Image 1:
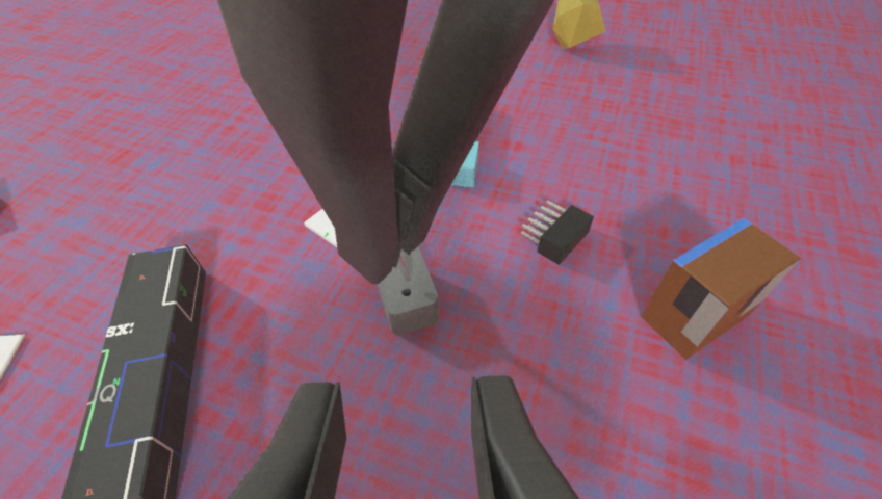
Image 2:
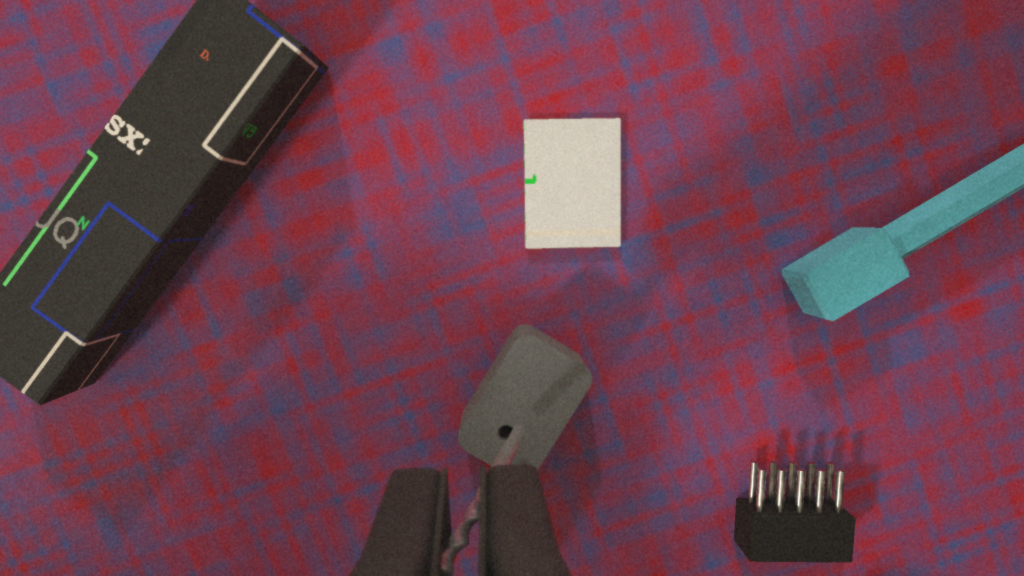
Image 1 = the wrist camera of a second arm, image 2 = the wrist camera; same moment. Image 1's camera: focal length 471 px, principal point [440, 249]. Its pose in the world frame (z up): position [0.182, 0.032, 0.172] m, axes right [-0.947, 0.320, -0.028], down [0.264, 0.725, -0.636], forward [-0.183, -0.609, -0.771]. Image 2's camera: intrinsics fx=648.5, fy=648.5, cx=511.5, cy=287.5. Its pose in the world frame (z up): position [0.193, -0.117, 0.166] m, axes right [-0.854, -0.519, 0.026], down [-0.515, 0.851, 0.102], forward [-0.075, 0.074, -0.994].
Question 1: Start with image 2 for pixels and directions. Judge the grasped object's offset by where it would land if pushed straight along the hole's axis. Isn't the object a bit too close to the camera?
Yes
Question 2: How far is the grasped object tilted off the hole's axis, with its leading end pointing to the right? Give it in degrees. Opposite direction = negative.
+15
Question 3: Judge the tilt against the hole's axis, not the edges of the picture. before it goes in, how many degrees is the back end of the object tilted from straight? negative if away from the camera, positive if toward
-4°
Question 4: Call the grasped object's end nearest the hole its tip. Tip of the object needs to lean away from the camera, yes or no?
Yes
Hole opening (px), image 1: [406, 292]
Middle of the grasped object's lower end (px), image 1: [407, 277]
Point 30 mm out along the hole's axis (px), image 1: [399, 243]
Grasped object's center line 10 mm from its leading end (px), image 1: [402, 268]
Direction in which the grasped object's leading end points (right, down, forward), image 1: [0.12, 0.42, 0.90]
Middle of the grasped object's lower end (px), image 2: [519, 431]
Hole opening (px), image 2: [506, 433]
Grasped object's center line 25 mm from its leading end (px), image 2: [491, 482]
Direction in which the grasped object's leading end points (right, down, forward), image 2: [0.23, -0.18, 0.96]
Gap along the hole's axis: 4.8 mm
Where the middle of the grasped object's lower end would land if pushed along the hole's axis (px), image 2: [519, 424]
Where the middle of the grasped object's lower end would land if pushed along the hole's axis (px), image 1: [408, 284]
